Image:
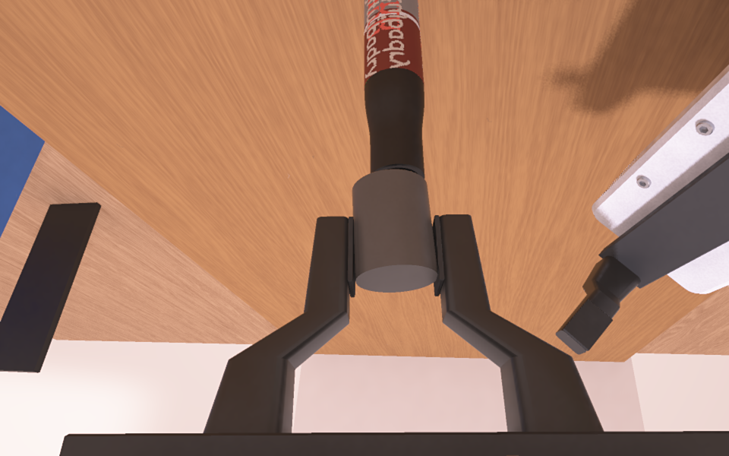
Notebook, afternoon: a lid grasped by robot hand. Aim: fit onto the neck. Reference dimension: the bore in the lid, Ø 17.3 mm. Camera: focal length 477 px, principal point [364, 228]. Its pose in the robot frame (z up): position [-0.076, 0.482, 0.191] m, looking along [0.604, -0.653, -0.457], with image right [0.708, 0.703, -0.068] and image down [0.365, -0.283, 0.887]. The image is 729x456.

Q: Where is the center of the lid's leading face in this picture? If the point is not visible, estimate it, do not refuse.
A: [389, 188]

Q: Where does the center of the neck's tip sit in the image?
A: [397, 179]

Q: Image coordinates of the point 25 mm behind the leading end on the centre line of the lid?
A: [396, 278]

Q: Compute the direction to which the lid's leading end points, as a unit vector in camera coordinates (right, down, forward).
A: [-0.05, -0.90, 0.43]

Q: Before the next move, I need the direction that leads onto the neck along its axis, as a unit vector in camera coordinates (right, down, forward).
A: [0.00, -0.90, 0.43]

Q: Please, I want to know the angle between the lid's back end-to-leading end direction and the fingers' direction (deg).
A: 3.1°

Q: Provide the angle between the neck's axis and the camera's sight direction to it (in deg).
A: 58.6°

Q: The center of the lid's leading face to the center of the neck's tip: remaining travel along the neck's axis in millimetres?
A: 8.0 mm

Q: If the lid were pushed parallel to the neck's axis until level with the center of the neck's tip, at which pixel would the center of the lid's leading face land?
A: [388, 163]

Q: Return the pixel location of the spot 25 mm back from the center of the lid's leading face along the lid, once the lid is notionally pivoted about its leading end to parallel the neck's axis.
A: [392, 278]

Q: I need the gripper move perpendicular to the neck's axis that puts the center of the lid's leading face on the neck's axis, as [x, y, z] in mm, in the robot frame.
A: [8.0, -4.0, -0.4]

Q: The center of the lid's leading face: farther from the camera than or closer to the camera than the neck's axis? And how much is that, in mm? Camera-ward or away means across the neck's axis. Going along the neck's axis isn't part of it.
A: closer, 8.7 mm

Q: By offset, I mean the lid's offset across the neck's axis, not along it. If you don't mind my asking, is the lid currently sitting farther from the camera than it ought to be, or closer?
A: closer

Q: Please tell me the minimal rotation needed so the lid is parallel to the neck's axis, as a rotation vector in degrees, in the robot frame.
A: [2, -2, 0]

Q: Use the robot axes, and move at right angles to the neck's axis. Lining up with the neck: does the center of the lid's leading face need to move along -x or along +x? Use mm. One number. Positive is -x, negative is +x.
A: -8.0

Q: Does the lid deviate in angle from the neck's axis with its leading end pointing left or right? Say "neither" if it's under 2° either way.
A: left

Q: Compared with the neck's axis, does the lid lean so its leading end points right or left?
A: left

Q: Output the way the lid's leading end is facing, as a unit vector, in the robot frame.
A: [-0.10, -0.06, -0.99]

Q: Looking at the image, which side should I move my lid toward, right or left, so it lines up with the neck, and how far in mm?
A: Right, 2.3 mm

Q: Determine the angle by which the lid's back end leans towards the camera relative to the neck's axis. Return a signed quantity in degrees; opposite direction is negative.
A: -0.4

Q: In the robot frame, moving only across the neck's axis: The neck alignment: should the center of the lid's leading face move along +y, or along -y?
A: -y
